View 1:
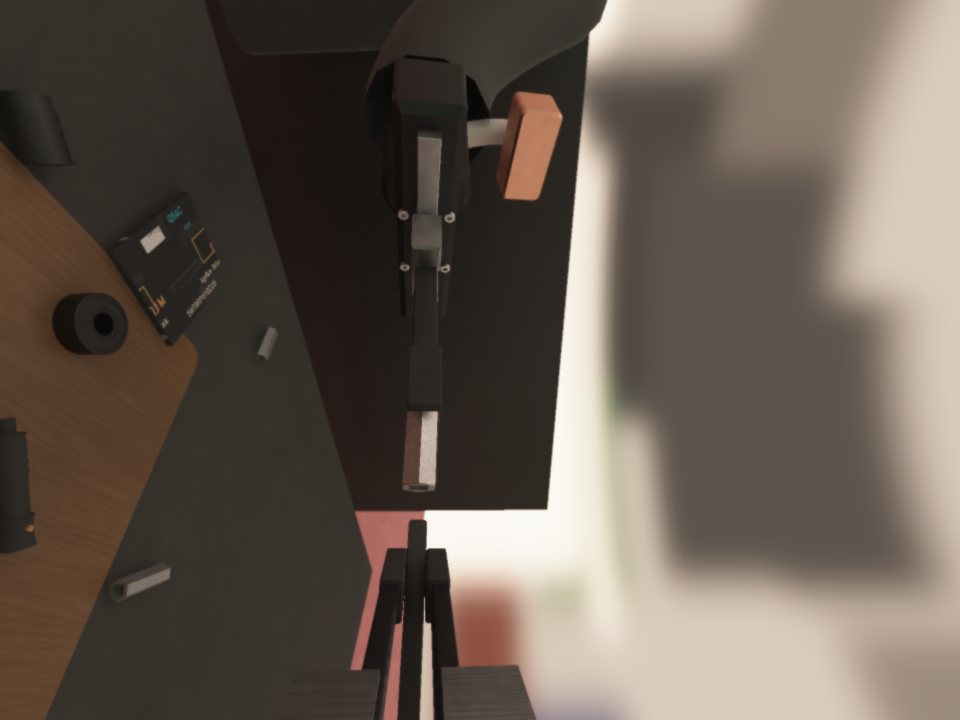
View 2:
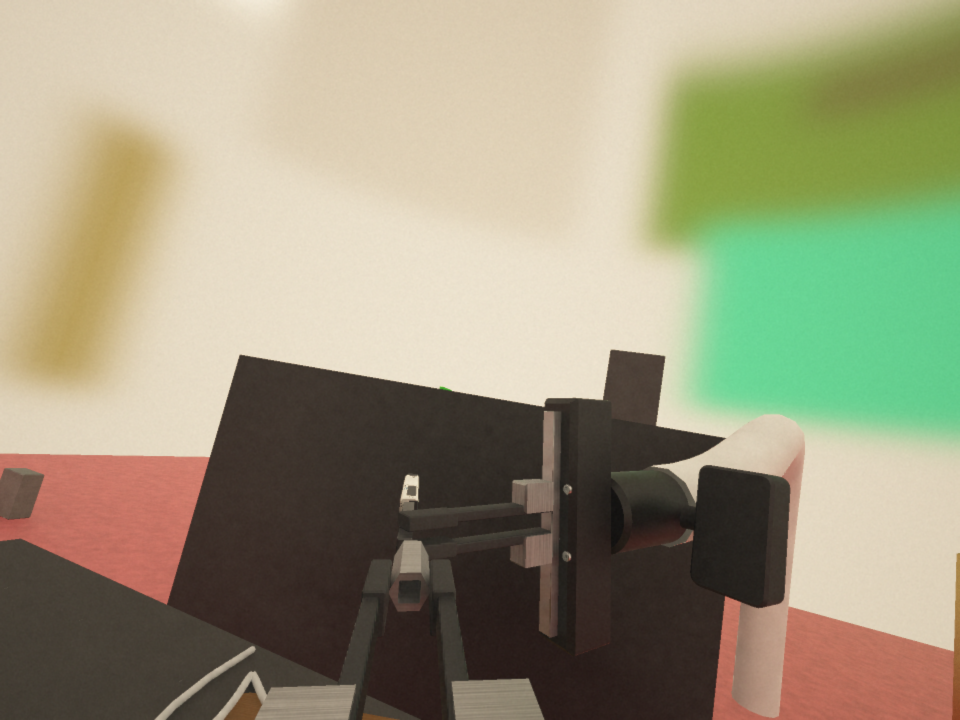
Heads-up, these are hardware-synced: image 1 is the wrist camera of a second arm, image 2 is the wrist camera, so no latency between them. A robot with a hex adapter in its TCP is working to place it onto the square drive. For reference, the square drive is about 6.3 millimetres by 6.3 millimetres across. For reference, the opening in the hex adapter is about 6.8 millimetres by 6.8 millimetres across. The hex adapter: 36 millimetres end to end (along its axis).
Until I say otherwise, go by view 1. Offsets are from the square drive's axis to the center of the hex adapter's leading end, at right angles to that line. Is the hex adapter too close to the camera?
Yes.

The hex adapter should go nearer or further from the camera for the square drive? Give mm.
Further, 3.2 mm.

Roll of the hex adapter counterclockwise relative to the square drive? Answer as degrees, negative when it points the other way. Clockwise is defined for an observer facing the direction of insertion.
0

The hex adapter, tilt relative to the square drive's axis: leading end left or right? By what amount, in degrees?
0 degrees
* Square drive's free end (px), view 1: (418, 521)
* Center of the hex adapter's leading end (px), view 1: (418, 487)
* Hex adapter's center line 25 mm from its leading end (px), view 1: (422, 420)
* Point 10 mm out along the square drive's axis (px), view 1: (419, 491)
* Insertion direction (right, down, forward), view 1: [0.02, 0.87, -0.49]
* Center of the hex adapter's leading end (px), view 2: (411, 555)
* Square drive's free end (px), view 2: (404, 546)
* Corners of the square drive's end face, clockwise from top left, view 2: (398, 539), (411, 539), (410, 553), (397, 553)
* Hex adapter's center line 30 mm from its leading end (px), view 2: (409, 584)
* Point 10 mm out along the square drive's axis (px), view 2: (403, 554)
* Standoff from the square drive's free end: 10.5 mm
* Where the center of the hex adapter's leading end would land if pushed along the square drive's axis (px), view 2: (412, 547)
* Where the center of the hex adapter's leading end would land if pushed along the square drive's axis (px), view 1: (417, 519)
